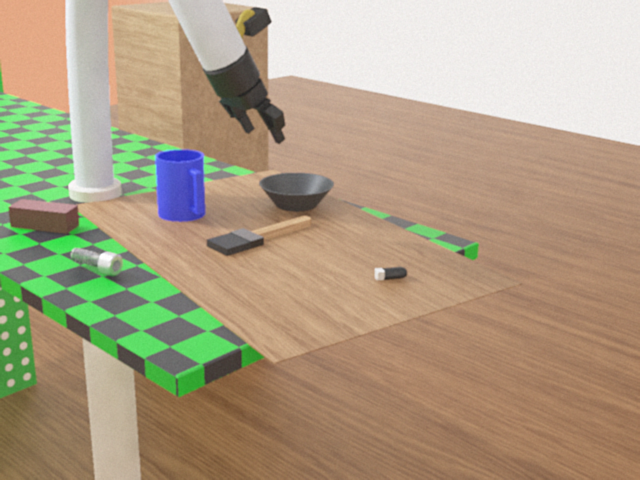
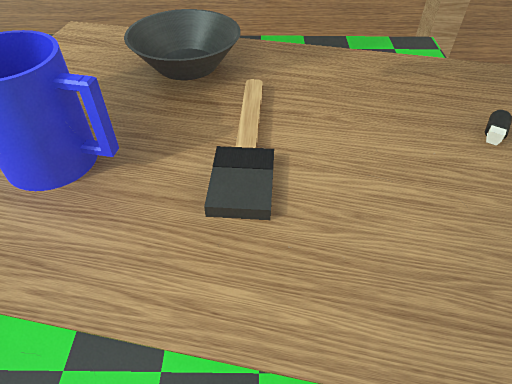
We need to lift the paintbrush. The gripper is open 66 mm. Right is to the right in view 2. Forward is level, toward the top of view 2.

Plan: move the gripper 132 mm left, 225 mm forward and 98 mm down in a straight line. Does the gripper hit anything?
No
